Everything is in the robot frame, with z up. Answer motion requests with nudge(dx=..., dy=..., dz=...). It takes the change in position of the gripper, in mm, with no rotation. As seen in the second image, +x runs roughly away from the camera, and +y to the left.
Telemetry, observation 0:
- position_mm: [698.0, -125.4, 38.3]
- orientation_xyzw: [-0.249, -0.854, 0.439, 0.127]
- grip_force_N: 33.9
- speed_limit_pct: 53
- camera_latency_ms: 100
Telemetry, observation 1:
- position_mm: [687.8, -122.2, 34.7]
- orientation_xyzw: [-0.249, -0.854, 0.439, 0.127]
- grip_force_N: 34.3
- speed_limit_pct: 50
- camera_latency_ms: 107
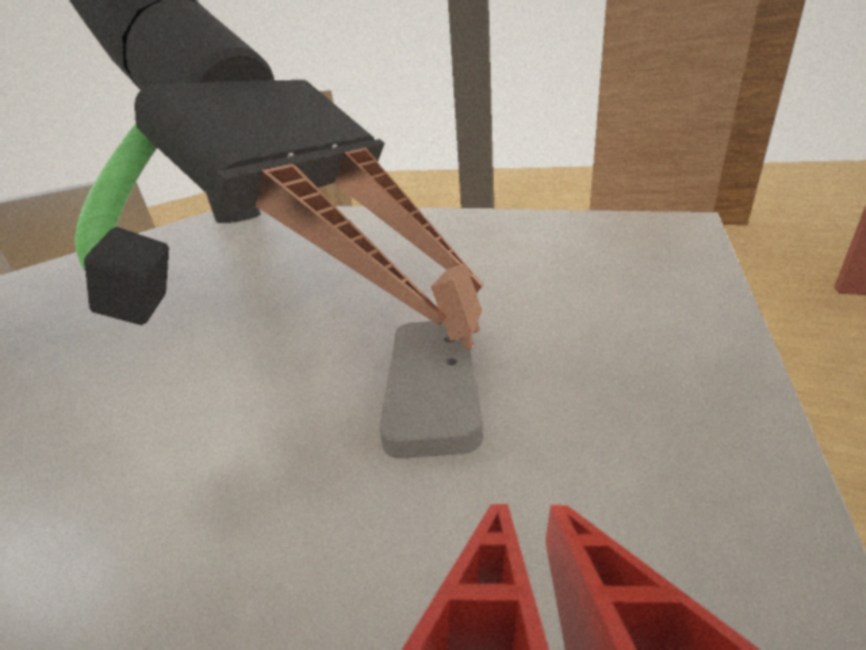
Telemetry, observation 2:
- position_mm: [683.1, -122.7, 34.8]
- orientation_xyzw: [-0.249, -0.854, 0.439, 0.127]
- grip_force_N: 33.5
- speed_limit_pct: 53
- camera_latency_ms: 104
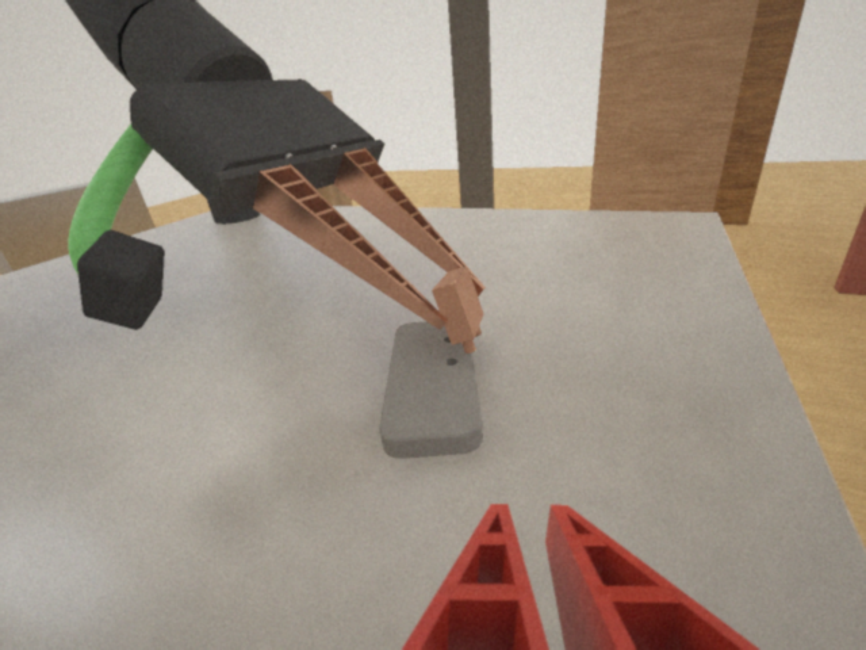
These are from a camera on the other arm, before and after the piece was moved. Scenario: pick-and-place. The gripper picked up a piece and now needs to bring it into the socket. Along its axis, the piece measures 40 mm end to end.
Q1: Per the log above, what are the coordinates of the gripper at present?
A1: [683.1, -122.7, 34.8]
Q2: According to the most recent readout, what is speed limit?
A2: 53%
